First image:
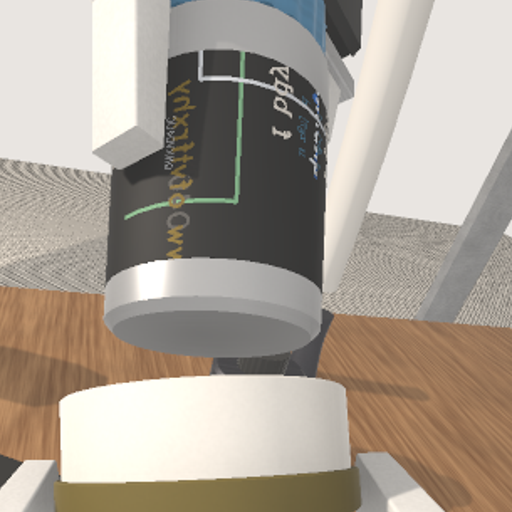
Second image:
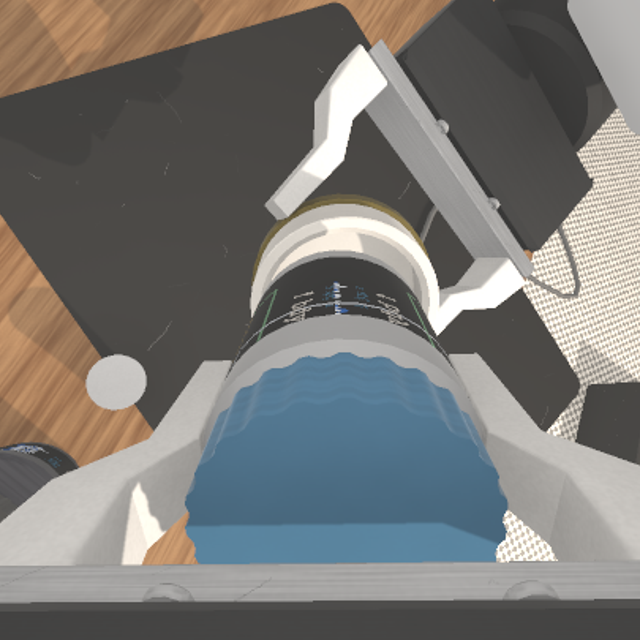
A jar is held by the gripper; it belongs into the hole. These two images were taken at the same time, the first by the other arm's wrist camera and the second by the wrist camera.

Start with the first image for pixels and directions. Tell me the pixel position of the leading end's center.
(211, 339)

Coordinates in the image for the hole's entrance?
(202, 400)

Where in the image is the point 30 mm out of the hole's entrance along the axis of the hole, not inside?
(195, 269)

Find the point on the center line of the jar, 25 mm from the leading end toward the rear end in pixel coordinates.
(216, 232)

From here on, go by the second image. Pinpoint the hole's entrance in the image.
(344, 310)

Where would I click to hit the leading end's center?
(338, 329)

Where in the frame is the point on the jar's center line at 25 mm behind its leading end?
(339, 372)

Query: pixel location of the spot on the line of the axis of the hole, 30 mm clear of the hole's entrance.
(352, 362)

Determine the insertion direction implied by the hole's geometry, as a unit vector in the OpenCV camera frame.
[-0.02, -0.49, 0.87]

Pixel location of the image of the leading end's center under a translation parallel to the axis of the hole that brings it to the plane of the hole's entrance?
(335, 307)

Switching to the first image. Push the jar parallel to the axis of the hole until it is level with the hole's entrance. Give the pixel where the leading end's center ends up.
(214, 400)

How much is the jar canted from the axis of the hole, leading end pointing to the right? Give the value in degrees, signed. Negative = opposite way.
-5

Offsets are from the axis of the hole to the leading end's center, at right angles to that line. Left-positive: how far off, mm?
-2.7 mm

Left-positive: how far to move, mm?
2.7 mm

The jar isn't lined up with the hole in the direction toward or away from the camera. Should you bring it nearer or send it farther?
Nearer

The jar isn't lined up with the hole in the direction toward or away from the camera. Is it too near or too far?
Too far

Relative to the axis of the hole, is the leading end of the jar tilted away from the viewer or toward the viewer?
away

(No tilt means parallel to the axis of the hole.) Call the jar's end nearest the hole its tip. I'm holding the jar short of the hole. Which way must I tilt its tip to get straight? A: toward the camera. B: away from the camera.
A

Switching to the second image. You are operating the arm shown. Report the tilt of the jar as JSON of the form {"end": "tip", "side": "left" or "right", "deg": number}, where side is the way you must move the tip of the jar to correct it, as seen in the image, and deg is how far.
{"end": "tip", "side": "left", "deg": 2}

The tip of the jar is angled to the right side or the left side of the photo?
It is angled to the right side.
